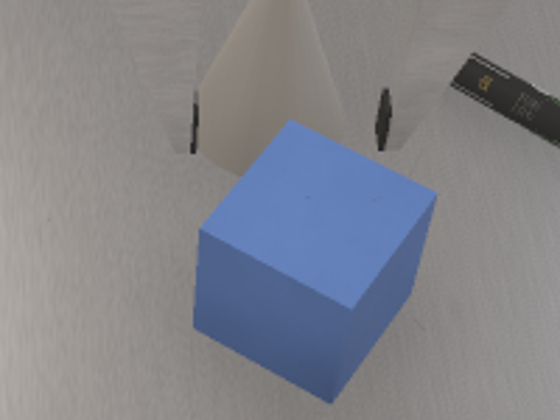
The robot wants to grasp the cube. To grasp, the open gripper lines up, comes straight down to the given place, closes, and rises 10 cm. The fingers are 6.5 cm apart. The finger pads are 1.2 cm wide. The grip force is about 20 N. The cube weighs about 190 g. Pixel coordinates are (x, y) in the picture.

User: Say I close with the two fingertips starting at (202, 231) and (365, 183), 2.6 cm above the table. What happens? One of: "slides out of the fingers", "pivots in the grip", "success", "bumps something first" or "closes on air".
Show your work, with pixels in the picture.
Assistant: Way in: clear.
The fingers overlap it by 3.3 cm from their tips.
They meet a corner or a slope.
That's too steep for friction to hold.
Answer: slides out of the fingers
